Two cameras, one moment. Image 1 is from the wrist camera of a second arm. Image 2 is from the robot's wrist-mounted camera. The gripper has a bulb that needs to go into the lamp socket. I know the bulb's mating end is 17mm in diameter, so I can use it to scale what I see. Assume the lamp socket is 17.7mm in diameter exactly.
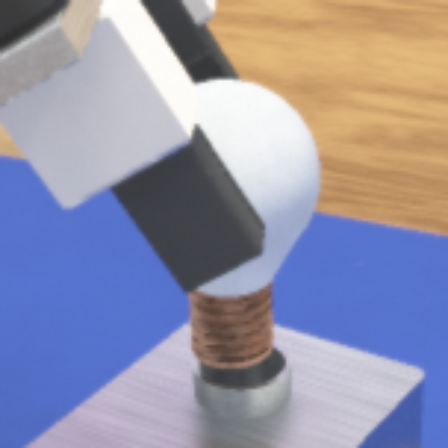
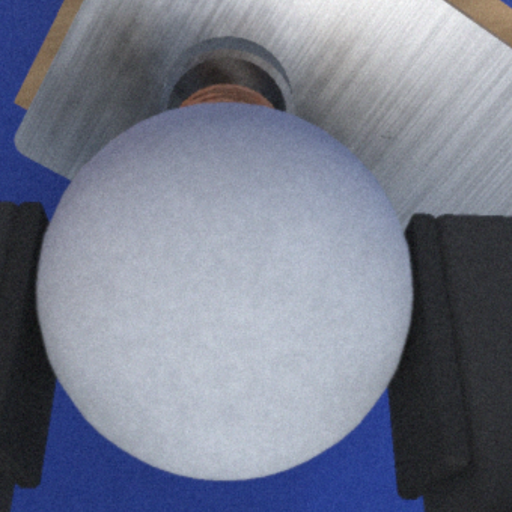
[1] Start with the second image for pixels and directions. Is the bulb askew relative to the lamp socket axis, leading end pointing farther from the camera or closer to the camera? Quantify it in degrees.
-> 0.0°
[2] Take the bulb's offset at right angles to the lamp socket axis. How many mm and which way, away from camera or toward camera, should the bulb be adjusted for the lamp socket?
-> 1.9 mm toward the camera.
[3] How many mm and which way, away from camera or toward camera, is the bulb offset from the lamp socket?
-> 1.9 mm away from the camera.
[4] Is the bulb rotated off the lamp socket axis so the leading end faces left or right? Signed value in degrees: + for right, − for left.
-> -0.6
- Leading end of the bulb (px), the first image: [232, 348]
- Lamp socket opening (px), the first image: [242, 362]
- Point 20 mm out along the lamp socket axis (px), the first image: [239, 276]
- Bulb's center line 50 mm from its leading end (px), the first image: [223, 116]
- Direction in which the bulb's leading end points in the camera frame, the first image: [0.00, 0.84, 0.54]
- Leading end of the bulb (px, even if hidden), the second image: [226, 137]
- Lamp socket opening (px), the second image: [226, 116]
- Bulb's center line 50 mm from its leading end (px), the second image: [223, 369]
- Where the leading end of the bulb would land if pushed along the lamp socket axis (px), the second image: [227, 128]
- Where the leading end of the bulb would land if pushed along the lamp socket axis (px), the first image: [233, 363]
